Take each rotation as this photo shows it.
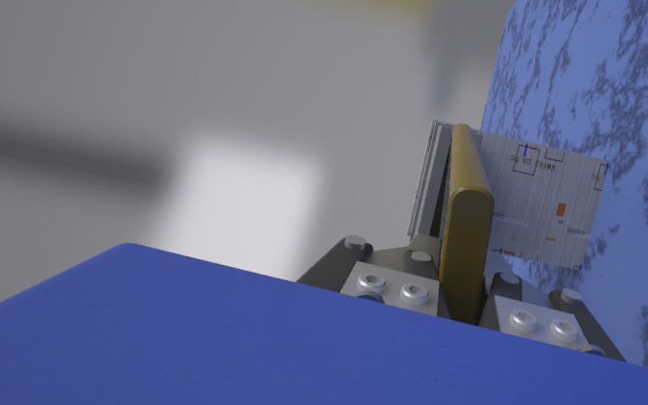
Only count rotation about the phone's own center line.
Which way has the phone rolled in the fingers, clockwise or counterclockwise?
counterclockwise
